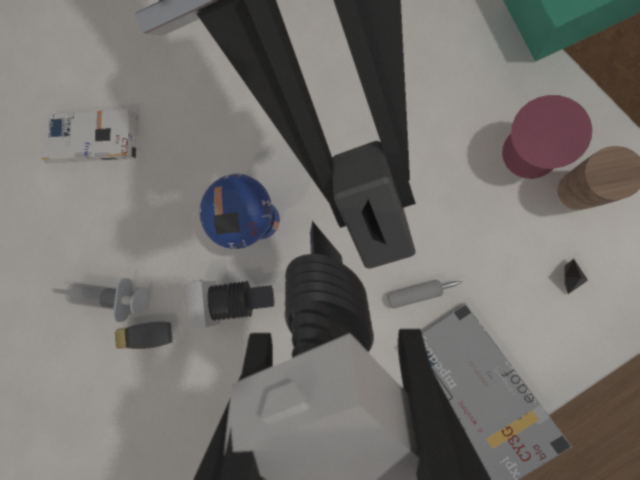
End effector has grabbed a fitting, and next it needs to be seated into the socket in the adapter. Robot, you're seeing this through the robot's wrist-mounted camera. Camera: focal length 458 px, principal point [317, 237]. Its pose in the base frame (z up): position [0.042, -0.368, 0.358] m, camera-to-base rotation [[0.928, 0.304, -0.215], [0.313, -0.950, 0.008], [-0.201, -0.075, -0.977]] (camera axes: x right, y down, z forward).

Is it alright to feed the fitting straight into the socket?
No. Tilt the fitting's tail end 2 degrees towards the camera, pivoting on its tip. Turn it 11 degrees clockwise, as seen from its tail end. Move the fitting 15 mm right and 4 mm towards the camera. Then slide it straight in.

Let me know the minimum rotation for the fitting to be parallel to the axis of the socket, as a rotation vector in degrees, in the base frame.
[-1, -2, -1]

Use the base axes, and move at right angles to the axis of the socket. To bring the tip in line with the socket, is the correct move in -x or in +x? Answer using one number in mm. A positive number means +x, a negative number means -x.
12

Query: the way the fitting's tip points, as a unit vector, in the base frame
[-0.40, 0.60, -0.69]
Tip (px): [323, 240]
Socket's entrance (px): [372, 224]
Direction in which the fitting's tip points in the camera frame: [-0.05, -0.64, 0.77]

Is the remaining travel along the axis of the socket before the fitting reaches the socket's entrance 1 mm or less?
Yes
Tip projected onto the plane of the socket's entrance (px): [323, 238]
